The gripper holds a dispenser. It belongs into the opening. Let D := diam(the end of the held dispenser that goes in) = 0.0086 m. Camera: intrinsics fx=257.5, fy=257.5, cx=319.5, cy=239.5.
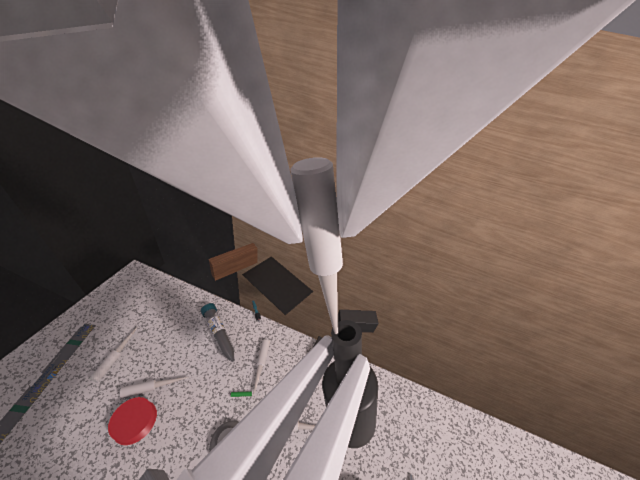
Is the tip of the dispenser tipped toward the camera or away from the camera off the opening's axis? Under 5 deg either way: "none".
none
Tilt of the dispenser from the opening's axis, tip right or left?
right
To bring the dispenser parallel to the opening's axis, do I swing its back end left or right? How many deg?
2 deg right
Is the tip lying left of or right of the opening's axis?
left
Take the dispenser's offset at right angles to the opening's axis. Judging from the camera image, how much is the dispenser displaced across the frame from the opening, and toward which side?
5 mm toward the left
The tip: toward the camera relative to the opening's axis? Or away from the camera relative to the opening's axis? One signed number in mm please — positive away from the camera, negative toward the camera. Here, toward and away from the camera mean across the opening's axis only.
0
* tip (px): (336, 332)
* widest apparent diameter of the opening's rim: 19 px
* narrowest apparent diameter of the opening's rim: 16 px
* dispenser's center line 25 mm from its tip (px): (331, 298)
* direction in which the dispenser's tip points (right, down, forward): [0.13, 0.81, 0.57]
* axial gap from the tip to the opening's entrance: 1 mm
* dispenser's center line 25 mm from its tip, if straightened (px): (332, 298)
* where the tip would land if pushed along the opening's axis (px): (336, 334)
